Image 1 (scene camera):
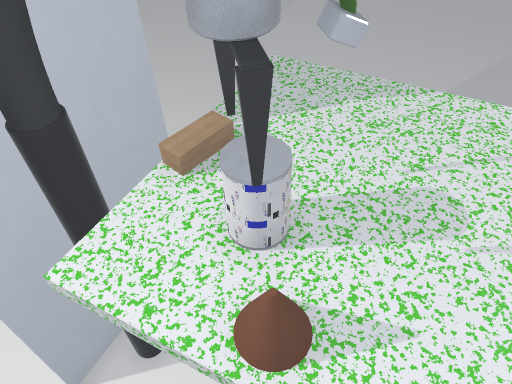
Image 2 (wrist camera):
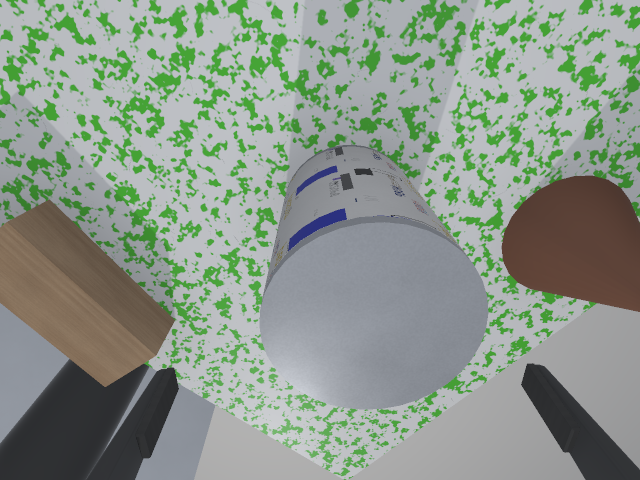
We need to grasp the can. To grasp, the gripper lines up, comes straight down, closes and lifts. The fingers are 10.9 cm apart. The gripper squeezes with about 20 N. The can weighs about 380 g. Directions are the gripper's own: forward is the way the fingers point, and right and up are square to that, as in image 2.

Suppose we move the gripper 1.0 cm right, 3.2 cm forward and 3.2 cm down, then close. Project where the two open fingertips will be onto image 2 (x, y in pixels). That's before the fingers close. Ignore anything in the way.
(237, 378) and (494, 375)

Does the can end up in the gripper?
No

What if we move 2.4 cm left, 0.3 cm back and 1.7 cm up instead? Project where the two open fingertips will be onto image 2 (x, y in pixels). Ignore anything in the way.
(78, 343) and (457, 338)

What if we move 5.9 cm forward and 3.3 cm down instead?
(227, 339) and (450, 336)

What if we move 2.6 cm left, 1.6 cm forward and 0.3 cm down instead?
(119, 351) and (427, 347)

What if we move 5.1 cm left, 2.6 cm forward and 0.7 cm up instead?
(57, 312) and (354, 309)

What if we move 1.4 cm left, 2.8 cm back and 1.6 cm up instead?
(65, 415) and (533, 409)

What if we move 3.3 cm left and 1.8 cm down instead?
(88, 420) and (414, 416)

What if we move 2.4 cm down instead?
(188, 431) and (508, 427)
